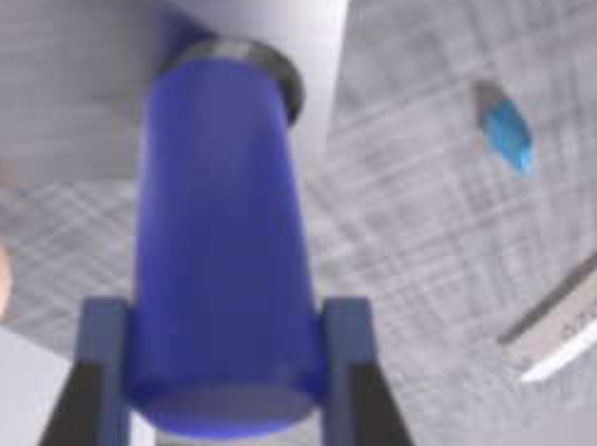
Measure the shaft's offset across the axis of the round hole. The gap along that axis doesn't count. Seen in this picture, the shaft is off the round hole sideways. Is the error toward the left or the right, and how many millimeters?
Toward the left, 3.1 mm

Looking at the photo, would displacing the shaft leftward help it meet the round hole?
No

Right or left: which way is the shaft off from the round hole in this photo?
It's off to the left.
